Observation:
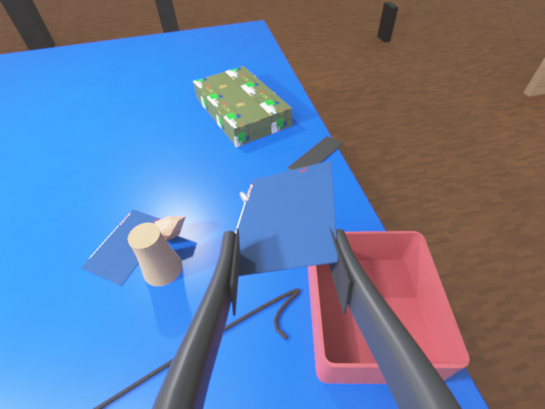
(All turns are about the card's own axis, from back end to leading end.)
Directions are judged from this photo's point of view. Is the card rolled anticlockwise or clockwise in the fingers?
anticlockwise
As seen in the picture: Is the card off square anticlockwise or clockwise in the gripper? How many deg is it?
anticlockwise, 20°
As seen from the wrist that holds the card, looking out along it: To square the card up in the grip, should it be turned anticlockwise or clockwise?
clockwise
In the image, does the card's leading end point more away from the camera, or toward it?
away
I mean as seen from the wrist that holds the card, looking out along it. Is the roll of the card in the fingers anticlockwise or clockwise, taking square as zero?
anticlockwise
